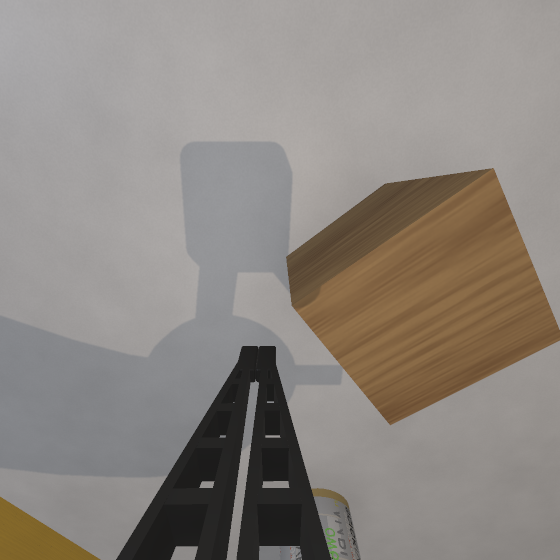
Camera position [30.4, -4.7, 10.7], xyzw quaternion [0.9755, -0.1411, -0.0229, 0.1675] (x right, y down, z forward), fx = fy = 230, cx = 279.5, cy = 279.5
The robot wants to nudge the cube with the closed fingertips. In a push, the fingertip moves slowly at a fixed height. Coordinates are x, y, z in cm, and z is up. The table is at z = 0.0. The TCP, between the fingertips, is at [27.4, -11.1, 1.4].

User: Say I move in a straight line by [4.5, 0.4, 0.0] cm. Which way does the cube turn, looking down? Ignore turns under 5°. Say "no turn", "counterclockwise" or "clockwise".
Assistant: counterclockwise
